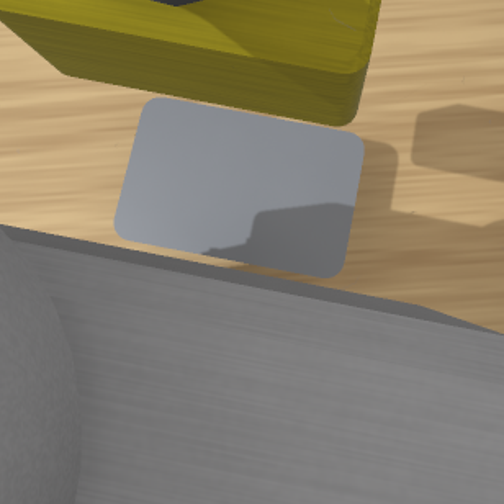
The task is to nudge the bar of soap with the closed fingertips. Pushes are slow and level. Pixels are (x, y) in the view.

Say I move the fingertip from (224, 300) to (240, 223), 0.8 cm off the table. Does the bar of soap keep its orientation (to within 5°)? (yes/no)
yes

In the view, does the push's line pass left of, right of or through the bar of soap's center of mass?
Through it

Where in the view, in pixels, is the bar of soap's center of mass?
(245, 190)

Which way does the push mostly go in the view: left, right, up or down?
up
